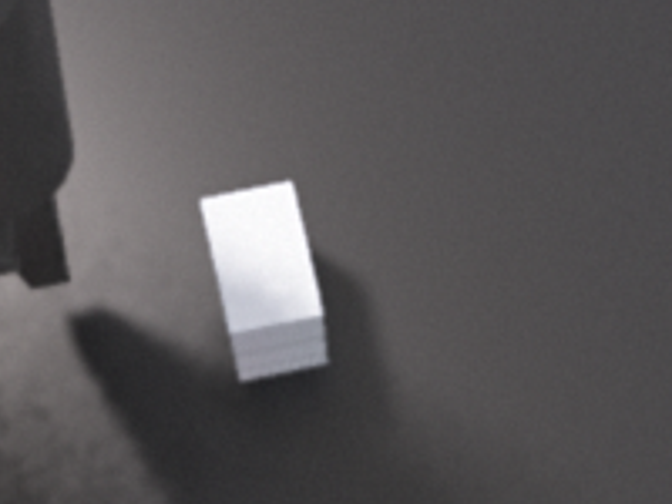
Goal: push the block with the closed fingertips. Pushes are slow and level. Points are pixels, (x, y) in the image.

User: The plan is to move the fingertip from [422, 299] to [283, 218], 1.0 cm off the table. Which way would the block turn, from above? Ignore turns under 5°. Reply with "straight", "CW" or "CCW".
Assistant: CCW
